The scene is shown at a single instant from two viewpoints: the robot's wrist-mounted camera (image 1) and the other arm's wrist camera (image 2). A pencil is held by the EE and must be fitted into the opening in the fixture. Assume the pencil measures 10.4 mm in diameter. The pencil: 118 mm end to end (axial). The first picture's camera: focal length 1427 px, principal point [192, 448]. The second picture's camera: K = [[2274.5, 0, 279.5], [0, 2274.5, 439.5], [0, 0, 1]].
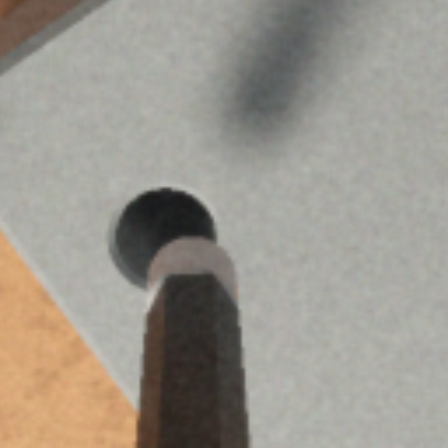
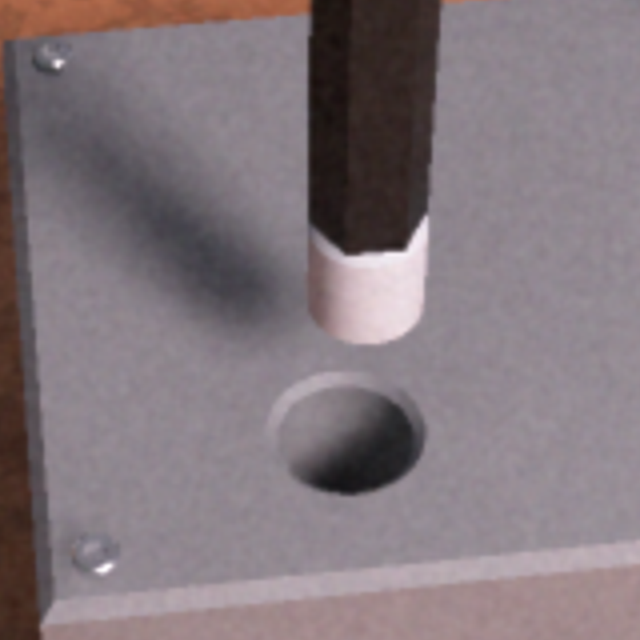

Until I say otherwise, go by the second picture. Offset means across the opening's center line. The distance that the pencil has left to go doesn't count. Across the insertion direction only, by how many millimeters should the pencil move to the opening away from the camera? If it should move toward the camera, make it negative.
-3.1 mm
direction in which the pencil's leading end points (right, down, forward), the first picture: [0.00, -0.45, 0.89]
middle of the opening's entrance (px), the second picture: [345, 431]
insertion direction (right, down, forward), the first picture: [0.00, -0.45, 0.89]
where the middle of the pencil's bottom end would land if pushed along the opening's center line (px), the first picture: [192, 239]
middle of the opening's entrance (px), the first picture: [165, 239]
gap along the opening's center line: 14.0 mm
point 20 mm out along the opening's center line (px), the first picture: [163, 294]
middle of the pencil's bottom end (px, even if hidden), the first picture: [192, 276]
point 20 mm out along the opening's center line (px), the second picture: [349, 287]
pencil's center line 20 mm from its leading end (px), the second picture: [370, 146]
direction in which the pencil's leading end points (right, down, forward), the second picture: [0.01, 0.62, 0.78]
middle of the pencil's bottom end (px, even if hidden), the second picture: [364, 307]
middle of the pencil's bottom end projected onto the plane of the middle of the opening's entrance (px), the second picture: [361, 406]
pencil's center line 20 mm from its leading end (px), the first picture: [192, 339]
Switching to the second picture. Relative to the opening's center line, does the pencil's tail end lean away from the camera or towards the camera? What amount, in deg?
0.0°
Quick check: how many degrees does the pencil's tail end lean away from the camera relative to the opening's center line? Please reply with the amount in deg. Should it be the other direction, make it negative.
0.0
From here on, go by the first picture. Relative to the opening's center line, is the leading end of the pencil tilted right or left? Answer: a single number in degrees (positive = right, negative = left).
0.0
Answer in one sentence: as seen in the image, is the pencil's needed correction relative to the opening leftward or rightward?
Its needed correction is leftward.
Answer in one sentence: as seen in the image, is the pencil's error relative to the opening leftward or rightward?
Its error is rightward.
